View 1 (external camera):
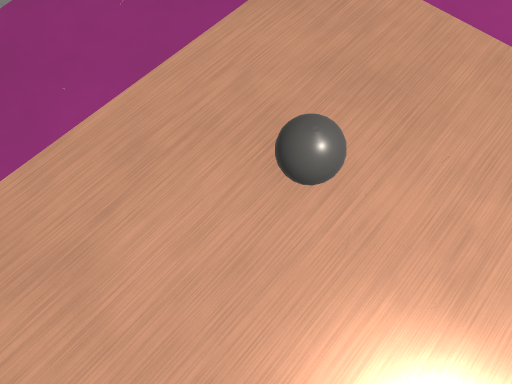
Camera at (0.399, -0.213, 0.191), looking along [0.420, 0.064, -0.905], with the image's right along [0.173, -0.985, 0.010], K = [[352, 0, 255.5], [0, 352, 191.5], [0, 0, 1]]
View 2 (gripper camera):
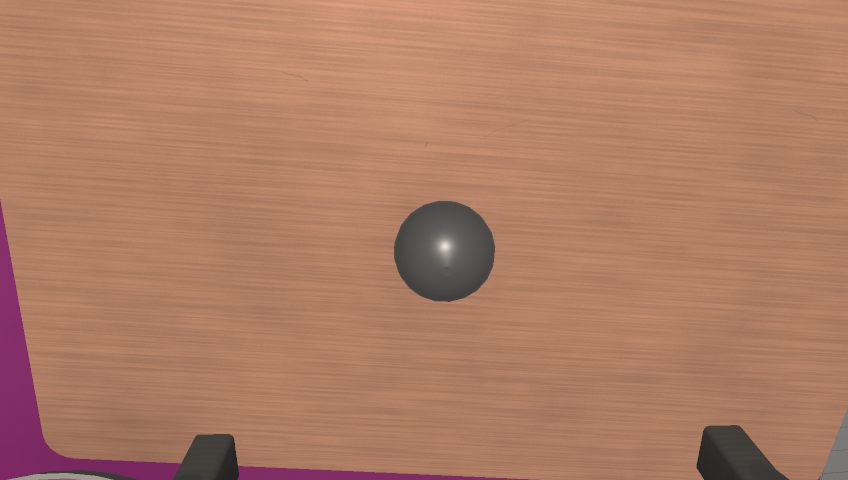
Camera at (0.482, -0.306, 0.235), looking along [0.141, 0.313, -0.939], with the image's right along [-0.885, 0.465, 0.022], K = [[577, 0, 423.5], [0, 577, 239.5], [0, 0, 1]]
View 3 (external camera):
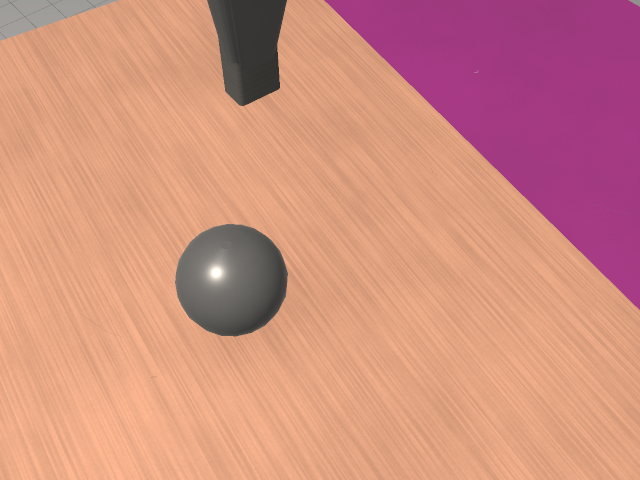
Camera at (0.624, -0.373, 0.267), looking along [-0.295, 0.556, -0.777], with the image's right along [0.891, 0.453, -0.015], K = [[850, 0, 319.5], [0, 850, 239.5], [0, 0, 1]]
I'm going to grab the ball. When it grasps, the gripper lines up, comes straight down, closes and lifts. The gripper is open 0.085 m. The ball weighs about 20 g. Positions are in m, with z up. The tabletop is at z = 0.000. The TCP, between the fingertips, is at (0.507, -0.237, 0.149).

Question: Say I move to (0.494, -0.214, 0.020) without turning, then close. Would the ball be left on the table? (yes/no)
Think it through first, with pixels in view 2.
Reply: Open fingertips: (388, 260) and (598, 258)
Their height above the table: 0.020 m
Way in: clear.
The fingers overlap it by 0.020 m from their tips.
Width at the pads: 0.039 m
Once gripped, the pads press on it head-on.
Weight: about 20 g
Center of mass: (444, 251), 0.004 m horizontally from the middle of where it's gripped
The pads can hold that.
Answer: no
